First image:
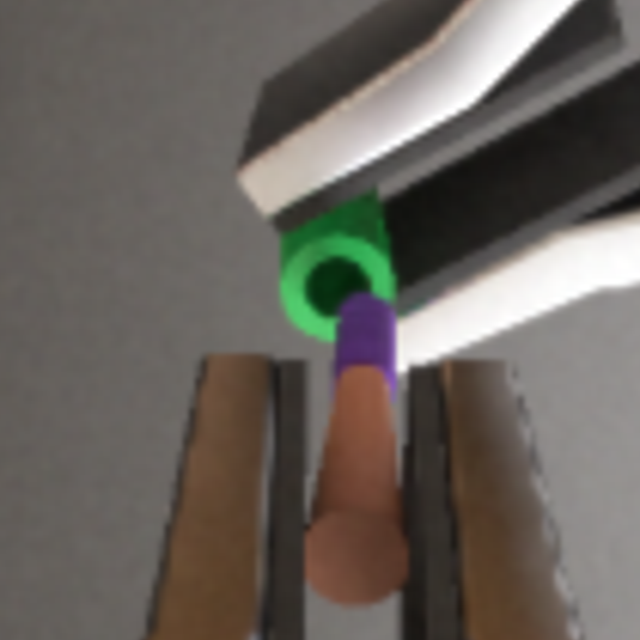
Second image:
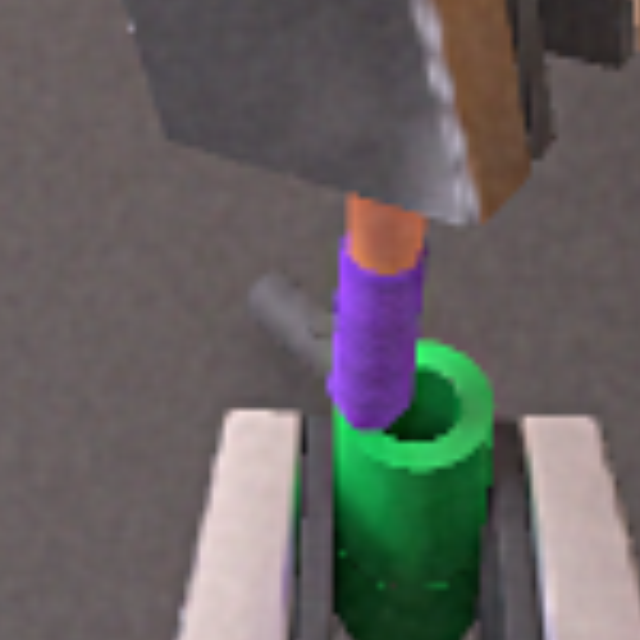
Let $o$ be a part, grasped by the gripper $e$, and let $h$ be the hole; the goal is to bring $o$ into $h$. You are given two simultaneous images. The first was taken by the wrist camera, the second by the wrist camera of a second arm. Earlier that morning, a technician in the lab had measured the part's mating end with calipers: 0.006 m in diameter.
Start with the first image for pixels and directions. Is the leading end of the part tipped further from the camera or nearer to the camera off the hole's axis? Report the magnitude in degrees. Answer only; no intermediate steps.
0.8° further

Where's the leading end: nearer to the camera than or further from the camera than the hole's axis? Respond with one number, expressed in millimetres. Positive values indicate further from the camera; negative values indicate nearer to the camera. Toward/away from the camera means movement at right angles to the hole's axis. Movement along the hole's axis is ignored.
+2

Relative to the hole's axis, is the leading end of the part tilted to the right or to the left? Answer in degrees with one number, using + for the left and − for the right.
-4.8

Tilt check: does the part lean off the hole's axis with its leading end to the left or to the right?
right

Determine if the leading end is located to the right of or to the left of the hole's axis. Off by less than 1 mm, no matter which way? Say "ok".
right

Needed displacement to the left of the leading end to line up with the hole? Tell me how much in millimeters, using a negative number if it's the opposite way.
+3
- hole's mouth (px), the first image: x=337, y=288
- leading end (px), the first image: x=366, y=308
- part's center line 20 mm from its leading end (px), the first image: x=361, y=412
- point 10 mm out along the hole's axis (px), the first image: x=341, y=336
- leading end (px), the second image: x=368, y=414
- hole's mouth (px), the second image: x=415, y=402
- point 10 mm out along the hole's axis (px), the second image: x=419, y=308
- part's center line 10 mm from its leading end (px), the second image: x=378, y=312
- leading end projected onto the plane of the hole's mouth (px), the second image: x=368, y=416
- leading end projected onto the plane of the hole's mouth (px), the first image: x=366, y=307

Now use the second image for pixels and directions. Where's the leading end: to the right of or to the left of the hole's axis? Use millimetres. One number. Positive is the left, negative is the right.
+3

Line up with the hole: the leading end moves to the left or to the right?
right

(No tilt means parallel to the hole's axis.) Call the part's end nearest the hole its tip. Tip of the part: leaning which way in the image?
Left

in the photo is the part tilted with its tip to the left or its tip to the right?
left
